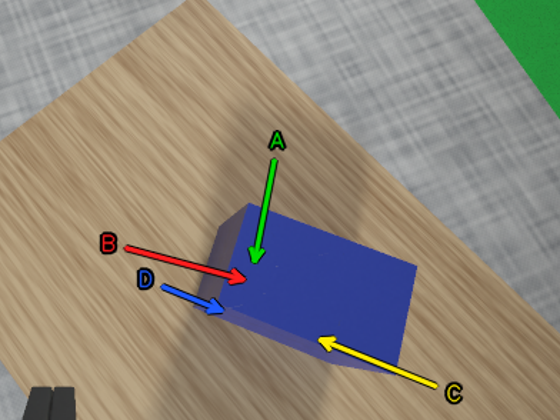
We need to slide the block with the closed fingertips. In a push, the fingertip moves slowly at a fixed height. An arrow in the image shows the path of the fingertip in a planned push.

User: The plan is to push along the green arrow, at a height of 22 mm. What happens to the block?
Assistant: It slides, and turns counterclockwise by about 35° (seen from above).
